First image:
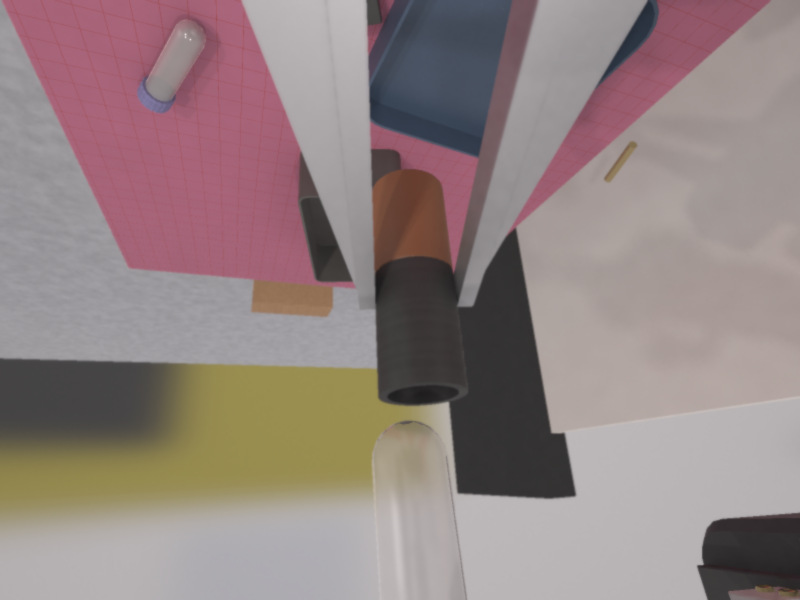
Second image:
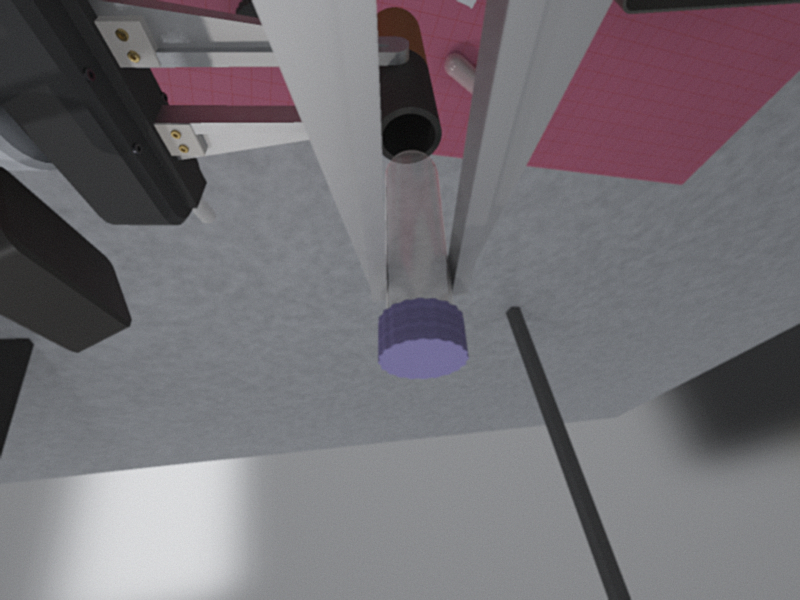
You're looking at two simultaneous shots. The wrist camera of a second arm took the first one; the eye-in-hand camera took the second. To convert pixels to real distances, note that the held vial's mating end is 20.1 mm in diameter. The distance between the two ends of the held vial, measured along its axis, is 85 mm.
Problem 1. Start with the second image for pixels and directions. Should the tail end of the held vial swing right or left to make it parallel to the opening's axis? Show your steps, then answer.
Tip at (410, 161)
50 mm back along its center line: (416, 262)
If it were straight, that would be at (425, 265)
The difference has a component of 8.2 px left
At about 3.1 px/mm, that's 8.2 / 3.1 = 2.6 mm
Its tail end leans asin(2.6 / 50) = 3° that way, so its tip points right
Final answer: right
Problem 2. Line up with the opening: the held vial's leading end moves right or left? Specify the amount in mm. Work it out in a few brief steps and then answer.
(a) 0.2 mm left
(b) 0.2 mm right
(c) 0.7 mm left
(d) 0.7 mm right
Tip at (410, 161), opening at (408, 137)
Gap along the axis ≈ 7.4 mm
Pushed straight in, it lands at (408, 148)
Its miss has a component of 1.9 px left
Scale that way ≈ 2.57 px/mm
Offset = 1.9 / 2.57 = 0.7 mm
Final answer: d
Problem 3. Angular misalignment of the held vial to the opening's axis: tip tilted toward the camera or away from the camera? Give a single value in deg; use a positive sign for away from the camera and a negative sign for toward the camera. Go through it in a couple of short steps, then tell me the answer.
If it were straight, the held vial would be seen about 41° from end-on
It's seen about 38° from end-on
Its tail end leans 41 - 38 = 3° toward the camera, so its tip points away from the camera
Final answer: +3
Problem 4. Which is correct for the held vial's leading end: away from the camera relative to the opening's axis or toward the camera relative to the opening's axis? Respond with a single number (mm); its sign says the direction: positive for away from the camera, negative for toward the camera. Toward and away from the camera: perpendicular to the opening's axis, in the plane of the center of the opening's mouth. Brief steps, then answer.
The second image: tip at (410, 161), opening at (408, 137)
The first image: tip at (405, 422), opening at (423, 395)
Let g be the gap along the axis, d the offset away from the second image's camera, and s the offset to the right in the second image
s ≈ -0.7 mm
In the second image it looks 8.7 mm out along the axis: 0.62 g + 0.79 d = 8.7
In the first image it looks 7.0 mm out along the axis: 0.97 g + 0.24 s = 7.0
Solving: g = 7.4 mm, d = 5.2 mm
Final answer: +5.2
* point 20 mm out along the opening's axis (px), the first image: (428, 469)
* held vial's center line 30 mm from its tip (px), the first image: (418, 546)
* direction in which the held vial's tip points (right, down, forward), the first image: [-0.10, -0.86, 0.50]
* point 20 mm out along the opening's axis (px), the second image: (414, 173)
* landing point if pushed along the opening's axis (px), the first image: (404, 395)
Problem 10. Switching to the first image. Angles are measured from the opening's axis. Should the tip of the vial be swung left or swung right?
It should be swung right.
